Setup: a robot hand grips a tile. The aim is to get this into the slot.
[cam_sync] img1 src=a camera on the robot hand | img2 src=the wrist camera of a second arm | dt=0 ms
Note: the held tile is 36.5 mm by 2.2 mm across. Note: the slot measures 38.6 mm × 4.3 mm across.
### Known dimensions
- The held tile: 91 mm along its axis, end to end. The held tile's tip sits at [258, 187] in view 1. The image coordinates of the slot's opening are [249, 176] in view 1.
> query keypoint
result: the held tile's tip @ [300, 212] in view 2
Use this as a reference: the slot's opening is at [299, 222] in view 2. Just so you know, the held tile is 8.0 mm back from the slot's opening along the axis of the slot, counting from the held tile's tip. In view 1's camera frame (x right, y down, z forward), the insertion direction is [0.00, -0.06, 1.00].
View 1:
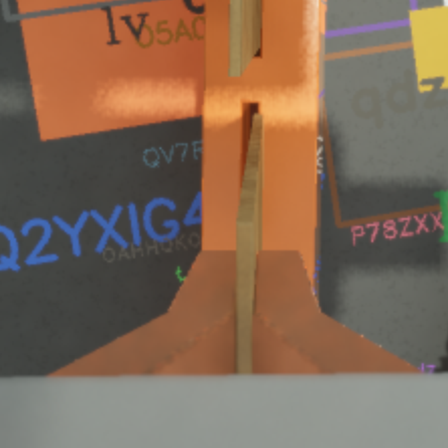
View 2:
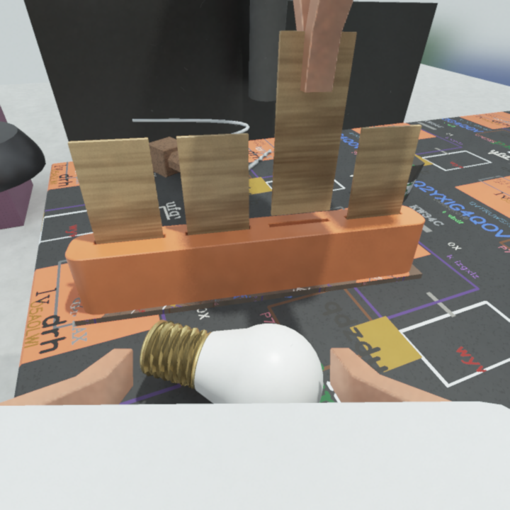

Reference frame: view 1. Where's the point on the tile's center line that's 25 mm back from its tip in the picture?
[255, 216]
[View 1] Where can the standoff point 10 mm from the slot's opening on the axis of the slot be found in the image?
[247, 186]
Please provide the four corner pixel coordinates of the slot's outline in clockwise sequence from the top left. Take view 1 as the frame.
[242, 102], [259, 102], [256, 250], [239, 250]
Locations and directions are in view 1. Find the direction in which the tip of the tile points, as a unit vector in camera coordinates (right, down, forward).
[-0.03, -0.06, 1.00]
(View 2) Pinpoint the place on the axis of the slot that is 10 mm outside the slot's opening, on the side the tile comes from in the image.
[300, 207]
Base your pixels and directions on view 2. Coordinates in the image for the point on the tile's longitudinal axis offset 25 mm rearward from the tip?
[304, 172]
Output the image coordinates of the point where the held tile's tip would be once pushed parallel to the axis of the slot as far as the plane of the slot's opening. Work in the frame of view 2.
[299, 224]
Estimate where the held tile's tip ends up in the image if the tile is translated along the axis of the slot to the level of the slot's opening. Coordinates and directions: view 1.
[259, 179]
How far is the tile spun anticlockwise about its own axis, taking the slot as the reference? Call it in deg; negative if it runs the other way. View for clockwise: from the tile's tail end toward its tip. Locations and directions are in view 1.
0.8
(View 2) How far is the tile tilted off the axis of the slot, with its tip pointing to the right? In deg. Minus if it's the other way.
-1.0
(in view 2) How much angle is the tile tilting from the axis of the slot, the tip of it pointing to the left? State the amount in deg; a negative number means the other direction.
1.0
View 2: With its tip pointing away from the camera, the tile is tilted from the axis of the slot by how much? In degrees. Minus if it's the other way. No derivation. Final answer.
1.4
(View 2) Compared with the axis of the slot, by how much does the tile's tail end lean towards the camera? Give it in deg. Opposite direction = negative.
1.4
